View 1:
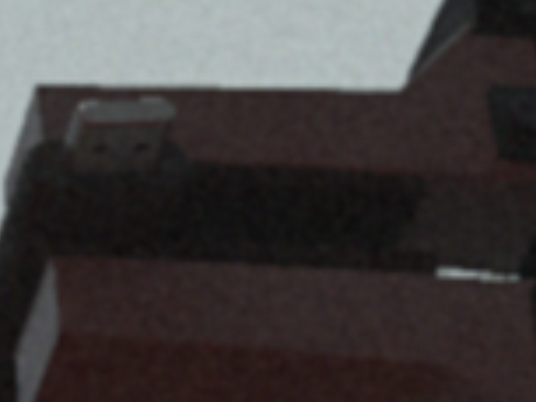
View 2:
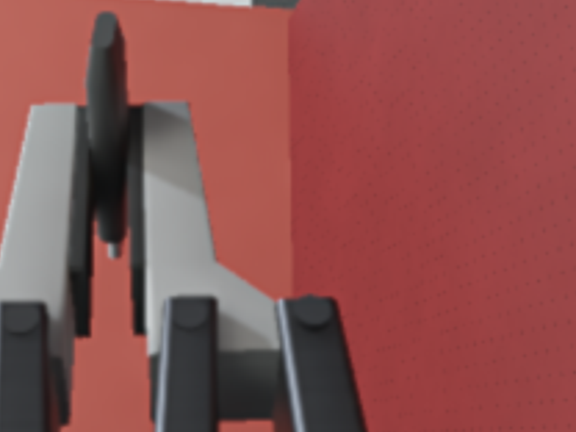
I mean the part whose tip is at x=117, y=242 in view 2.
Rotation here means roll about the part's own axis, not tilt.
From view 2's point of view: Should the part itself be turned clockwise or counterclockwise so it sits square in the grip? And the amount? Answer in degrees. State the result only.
Counterclockwise, 6 degrees
